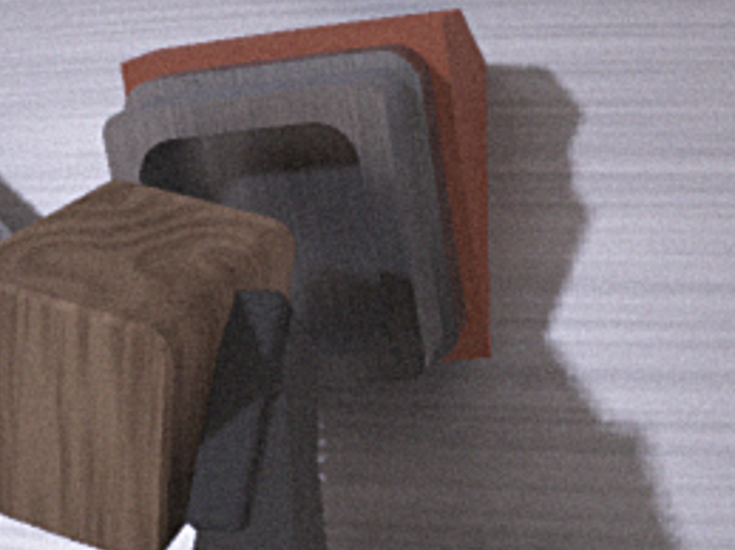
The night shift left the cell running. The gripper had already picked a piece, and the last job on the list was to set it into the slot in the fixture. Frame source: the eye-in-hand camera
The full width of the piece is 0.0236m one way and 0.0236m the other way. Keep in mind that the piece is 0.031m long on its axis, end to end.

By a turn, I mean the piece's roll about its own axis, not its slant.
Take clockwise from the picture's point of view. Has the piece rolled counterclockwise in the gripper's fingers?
no
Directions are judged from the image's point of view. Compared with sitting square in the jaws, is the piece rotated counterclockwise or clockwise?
clockwise
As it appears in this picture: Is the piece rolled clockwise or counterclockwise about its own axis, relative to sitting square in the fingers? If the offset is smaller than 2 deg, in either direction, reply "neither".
clockwise
